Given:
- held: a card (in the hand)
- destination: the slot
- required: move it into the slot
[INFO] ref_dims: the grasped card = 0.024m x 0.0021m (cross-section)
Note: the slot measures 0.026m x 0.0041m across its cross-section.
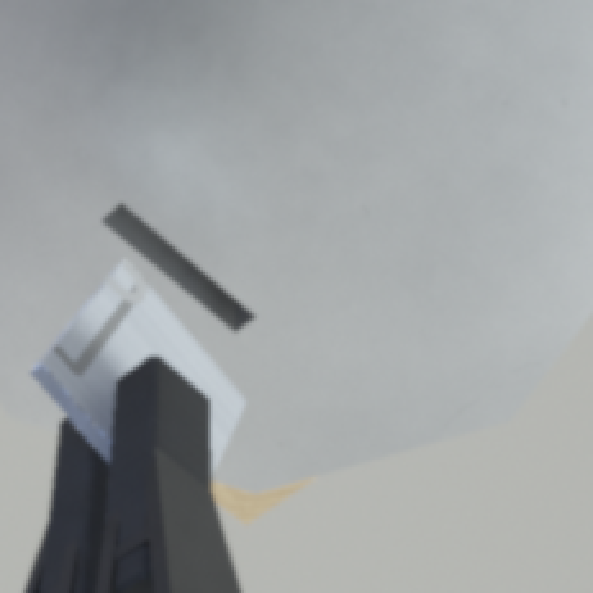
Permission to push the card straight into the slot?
Not yet. Tilt the card's tail end 14° to the right and 13° away from the viewer, pivoting on its leading end. Then guide it straight in.
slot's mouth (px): x=180, y=270
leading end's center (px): x=181, y=334
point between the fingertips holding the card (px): x=134, y=410
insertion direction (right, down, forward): [0.00, -0.65, 0.76]
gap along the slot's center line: 14.1 mm
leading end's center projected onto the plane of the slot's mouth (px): x=182, y=271
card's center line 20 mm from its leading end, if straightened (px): x=181, y=439
